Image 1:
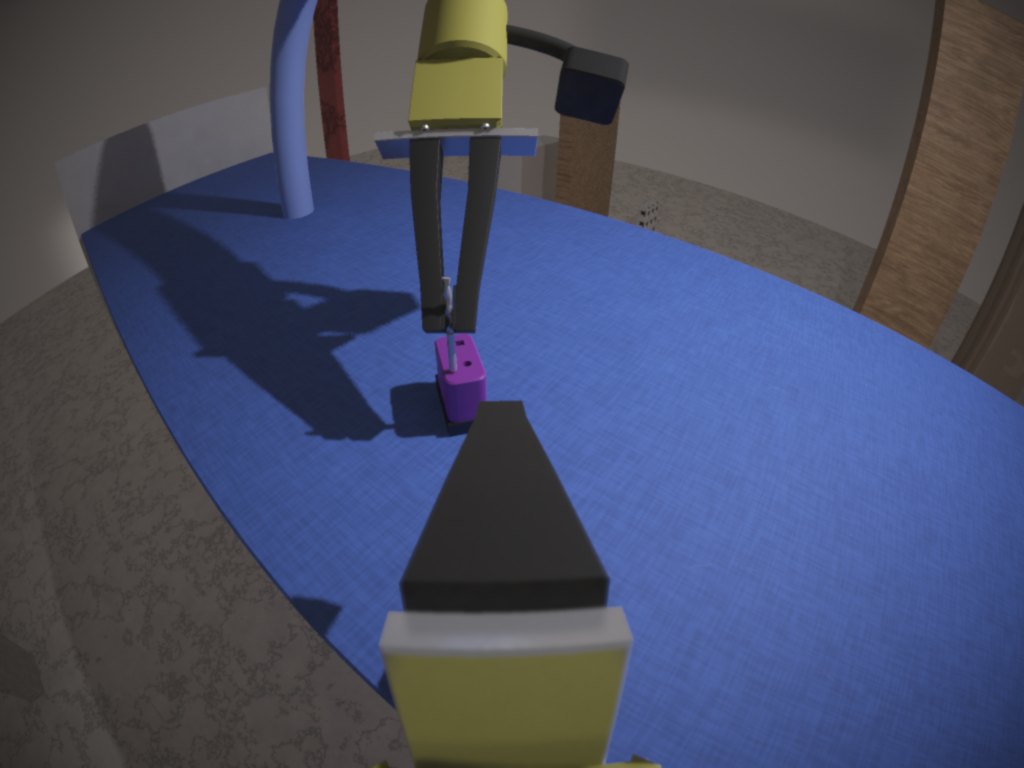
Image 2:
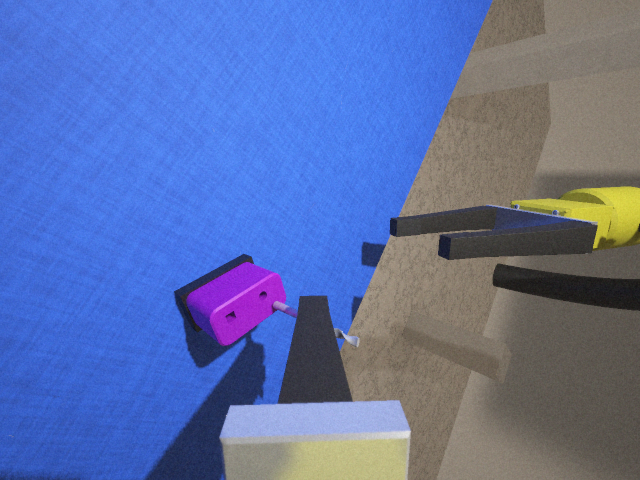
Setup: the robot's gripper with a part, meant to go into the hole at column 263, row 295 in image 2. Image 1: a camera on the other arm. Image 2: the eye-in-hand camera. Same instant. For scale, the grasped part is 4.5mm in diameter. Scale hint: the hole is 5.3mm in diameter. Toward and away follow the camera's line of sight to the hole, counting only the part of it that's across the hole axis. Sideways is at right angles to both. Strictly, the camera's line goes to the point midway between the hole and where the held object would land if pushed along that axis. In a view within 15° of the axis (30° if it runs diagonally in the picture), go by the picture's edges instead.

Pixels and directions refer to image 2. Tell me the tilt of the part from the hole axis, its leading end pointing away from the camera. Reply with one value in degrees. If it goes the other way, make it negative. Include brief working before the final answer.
If it were straight, the part would be seen about 42° from end-on
It's seen about 44° from end-on
Its tail end leans 44 - 42 = 2° farther from the camera, so its leading end points closer to the camera
So: -2

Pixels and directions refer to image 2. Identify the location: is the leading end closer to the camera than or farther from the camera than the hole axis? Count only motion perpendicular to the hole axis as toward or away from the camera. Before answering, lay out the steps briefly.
Image 2: leading end at x=275, y=304, hole at x=263, y=295
Image 1: leading end at x=453, y=369, hole at x=467, y=363
Let g be the gap along the axis, d the offset away from image 2's camera, and s the offset downward in image 2
s ≈ 1.1 mm
In image 2 it looks 8.9 mm out along the axis: 0.64 g + 0.77 d = 8.9
In image 1 it looks -3.1 mm out along the axis: 0.78 g - 0.44 d + 0.43 s = -3.1
Solving: g = 1.3 mm, d = 10.5 mm
So: farther

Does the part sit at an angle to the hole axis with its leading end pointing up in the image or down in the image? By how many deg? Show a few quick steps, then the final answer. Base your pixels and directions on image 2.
Leading end at x=275, y=304
50 mm back along its center line: x=341, y=335
If it were straight, that would be at x=339, y=337
The difference has a component of 3.0 px up in the image
At about 2.18 px/mm, that's 3.0 / 2.18 = 1.4 mm
Its tail end leans asin(1.4 / 50) = 2° that way, so its leading end points down in the image
So: down, 2°
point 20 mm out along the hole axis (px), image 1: x=465, y=335
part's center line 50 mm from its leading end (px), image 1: x=447, y=294
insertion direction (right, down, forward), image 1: [-0.02, 0.75, 0.66]
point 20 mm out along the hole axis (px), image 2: x=284, y=306
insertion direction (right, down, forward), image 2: [-0.70, -0.16, 0.70]
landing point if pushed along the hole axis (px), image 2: x=274, y=303
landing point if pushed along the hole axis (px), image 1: x=453, y=371

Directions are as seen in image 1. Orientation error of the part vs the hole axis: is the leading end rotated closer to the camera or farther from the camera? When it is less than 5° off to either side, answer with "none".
none

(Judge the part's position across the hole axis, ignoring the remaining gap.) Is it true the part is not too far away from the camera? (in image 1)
Yes

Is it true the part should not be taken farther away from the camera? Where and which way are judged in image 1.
No
